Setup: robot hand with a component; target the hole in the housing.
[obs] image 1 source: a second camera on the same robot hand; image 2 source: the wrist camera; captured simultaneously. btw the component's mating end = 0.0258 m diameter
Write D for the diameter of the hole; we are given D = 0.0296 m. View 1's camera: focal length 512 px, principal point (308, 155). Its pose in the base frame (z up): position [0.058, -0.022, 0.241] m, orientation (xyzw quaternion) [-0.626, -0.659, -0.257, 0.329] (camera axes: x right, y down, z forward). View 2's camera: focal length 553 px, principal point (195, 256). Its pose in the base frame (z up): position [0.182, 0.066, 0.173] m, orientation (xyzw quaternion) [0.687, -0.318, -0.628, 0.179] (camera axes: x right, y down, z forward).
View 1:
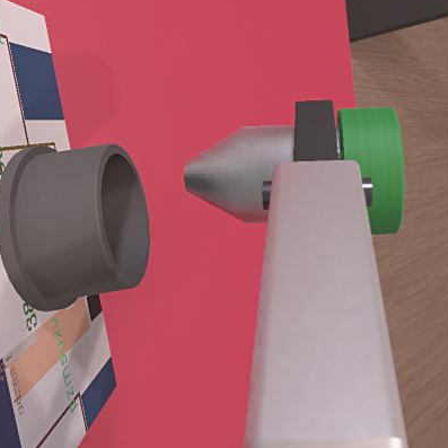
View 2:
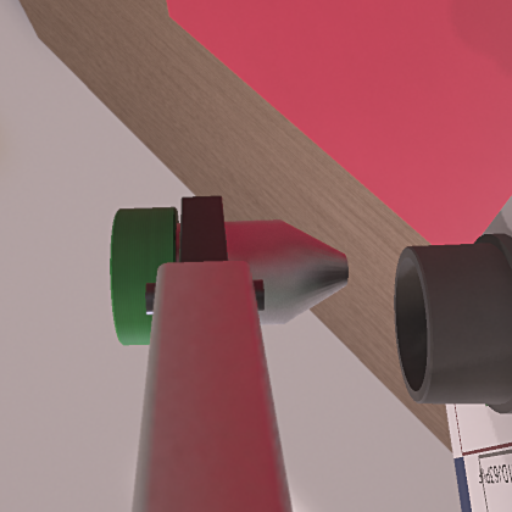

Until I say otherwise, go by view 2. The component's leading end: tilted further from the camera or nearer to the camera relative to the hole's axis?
further

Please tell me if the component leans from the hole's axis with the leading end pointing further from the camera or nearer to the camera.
further

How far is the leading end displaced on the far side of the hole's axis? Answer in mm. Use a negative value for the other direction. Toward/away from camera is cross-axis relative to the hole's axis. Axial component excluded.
9.9

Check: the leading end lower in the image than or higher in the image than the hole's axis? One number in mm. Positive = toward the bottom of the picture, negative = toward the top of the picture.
-12.9

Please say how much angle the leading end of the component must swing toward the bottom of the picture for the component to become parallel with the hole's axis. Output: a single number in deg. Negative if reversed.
0
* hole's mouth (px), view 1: (126, 214)
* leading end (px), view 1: (187, 176)
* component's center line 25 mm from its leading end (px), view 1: (280, 173)
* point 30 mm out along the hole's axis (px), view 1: (251, 193)
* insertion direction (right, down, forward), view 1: [-0.99, 0.16, -0.02]
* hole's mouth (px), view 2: (409, 323)
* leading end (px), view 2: (344, 269)
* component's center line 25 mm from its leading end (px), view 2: (242, 273)
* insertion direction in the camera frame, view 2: [0.99, -0.04, -0.15]
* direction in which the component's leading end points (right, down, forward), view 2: [1.00, -0.03, -0.02]
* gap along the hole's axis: 12.5 mm
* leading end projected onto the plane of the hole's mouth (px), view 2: (397, 268)
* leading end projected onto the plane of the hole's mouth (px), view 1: (141, 184)

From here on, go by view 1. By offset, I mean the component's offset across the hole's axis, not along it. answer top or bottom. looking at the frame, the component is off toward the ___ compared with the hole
top

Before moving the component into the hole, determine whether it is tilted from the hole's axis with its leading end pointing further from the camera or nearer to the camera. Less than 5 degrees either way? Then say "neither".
neither

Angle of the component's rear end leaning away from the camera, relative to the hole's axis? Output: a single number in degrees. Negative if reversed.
-2
